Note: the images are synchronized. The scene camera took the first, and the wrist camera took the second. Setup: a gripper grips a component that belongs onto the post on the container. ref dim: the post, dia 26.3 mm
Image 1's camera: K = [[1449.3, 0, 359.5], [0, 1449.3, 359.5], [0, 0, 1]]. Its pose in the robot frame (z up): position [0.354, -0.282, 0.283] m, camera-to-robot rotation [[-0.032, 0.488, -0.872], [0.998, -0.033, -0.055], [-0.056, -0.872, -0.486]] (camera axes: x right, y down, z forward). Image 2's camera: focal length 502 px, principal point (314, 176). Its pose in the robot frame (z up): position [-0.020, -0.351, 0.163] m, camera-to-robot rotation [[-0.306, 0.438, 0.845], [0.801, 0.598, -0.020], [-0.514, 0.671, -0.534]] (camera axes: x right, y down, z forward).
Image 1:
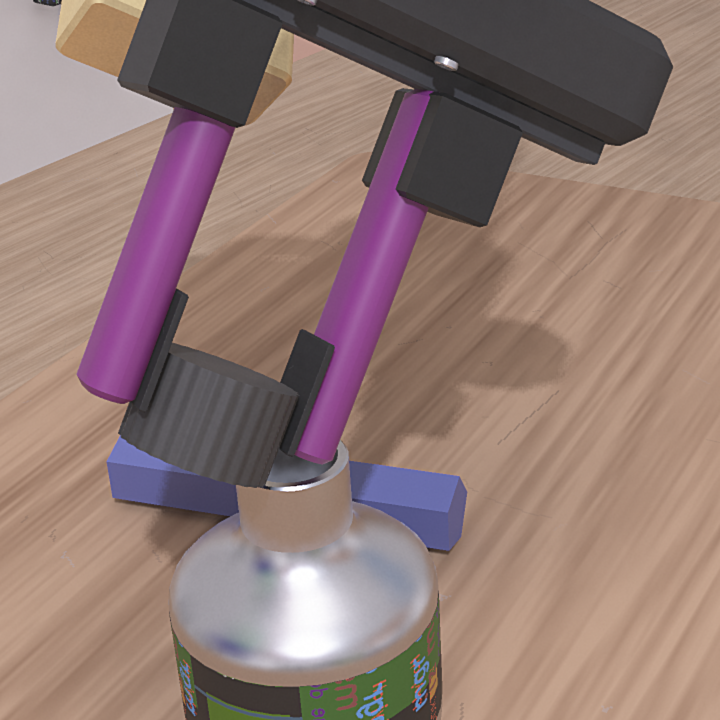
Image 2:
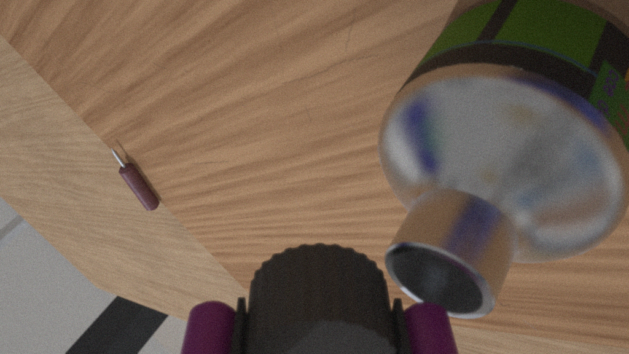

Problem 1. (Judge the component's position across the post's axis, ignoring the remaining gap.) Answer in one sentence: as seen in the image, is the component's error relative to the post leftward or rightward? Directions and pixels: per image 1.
Its error is leftward.

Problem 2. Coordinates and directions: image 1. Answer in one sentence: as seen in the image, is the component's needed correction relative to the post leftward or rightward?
Its needed correction is rightward.

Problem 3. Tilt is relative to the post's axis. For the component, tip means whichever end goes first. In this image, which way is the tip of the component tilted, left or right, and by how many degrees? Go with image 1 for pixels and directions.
Left, 27 degrees

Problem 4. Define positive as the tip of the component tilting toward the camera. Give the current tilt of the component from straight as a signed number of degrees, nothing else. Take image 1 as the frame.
22

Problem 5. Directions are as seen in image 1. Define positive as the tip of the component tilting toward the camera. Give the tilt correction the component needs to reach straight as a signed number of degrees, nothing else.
-22

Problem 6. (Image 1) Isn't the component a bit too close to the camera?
Yes

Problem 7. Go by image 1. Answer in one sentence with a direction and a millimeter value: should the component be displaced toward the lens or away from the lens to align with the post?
It should be displaced 13.9 mm away from the lens.
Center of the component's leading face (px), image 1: (192, 457)
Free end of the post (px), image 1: (290, 456)
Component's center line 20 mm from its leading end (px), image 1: (224, 370)
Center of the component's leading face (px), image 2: (318, 291)
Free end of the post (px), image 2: (435, 283)
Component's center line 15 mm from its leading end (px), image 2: (319, 345)
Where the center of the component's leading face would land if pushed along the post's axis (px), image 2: (341, 256)
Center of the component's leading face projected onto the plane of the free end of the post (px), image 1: (198, 502)
